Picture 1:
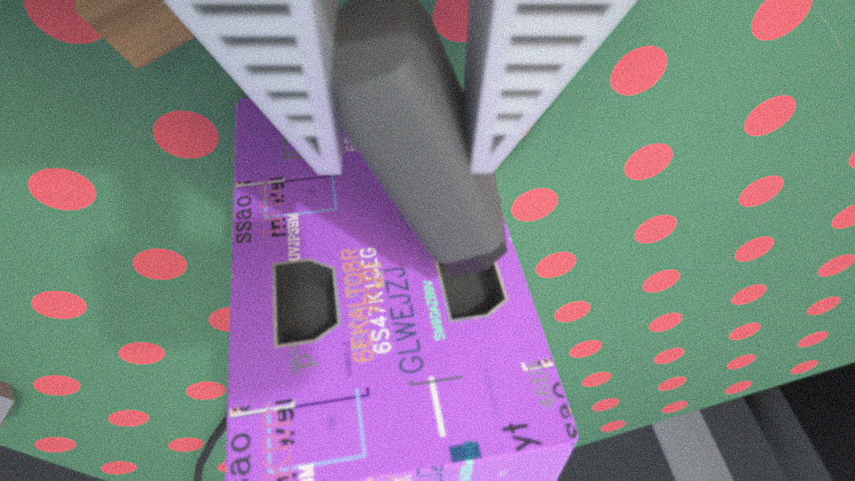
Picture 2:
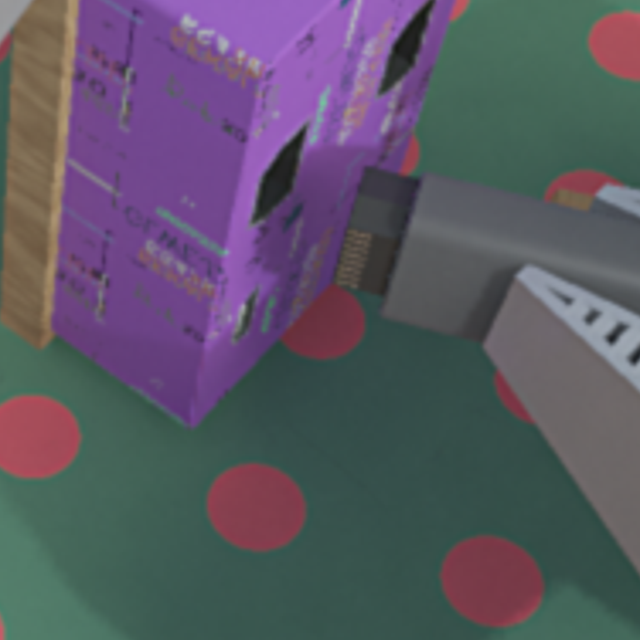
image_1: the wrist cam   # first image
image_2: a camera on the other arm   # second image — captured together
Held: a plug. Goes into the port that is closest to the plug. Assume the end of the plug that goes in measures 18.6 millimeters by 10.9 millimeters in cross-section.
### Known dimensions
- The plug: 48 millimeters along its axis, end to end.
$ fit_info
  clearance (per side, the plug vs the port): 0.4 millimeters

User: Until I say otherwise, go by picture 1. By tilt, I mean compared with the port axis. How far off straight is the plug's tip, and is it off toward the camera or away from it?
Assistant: 8°, away from the camera

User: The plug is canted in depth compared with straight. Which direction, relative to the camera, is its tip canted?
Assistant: Away from the camera

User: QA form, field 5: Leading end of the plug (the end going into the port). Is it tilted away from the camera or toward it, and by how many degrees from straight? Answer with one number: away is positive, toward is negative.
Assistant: 8°

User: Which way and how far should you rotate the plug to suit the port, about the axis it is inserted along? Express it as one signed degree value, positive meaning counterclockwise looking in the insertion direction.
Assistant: +8°

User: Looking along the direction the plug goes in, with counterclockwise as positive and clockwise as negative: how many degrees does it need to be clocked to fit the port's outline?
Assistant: 8°

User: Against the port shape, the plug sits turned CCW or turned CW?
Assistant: CW

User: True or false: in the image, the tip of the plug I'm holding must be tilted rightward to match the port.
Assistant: False

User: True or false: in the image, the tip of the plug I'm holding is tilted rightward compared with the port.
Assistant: True

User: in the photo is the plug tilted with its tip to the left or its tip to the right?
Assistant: right

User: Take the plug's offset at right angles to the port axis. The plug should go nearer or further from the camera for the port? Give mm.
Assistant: Nearer, 1.0 mm.

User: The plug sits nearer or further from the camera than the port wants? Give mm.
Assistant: Further, 1.0 mm.
